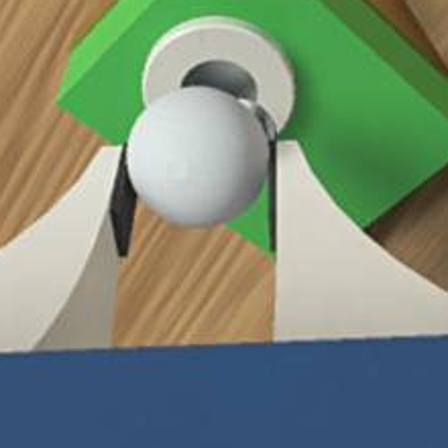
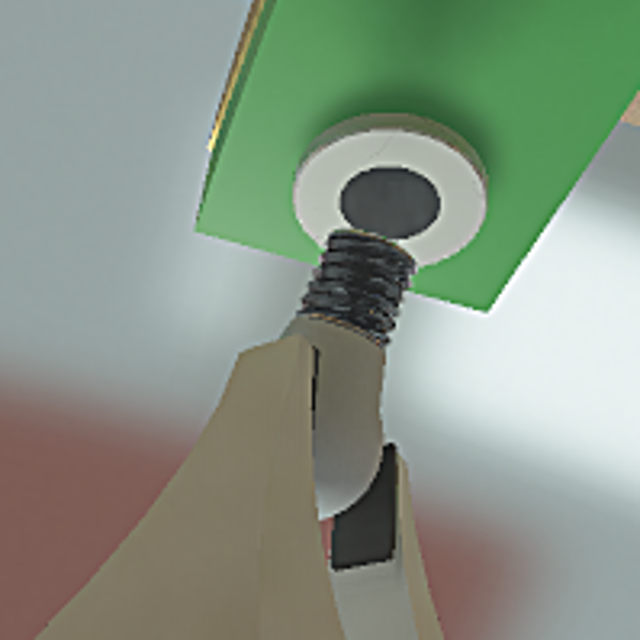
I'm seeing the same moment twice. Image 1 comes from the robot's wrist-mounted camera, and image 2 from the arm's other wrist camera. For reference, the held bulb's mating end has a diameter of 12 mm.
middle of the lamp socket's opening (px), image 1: [219, 94]
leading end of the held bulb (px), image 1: [242, 135]
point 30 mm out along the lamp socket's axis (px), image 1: [211, 201]
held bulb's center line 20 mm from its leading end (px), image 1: [208, 153]
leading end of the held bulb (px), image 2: [373, 250]
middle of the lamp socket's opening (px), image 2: [390, 204]
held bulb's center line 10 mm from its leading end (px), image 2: [344, 324]
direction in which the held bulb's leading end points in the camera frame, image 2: [0.32, -0.90, 0.30]
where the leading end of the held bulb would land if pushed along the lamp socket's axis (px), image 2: [377, 181]
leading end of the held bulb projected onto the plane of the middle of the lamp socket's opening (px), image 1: [244, 95]
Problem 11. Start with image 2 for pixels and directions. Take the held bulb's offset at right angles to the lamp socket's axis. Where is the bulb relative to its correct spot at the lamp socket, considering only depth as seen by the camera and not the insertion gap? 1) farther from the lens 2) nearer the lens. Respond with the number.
2
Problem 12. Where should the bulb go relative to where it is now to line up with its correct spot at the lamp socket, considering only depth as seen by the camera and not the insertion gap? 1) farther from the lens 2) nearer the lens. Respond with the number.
1
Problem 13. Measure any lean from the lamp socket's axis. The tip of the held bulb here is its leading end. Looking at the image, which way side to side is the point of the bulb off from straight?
Right
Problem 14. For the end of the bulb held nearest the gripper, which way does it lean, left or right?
left
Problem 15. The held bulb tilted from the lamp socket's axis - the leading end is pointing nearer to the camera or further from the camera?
nearer
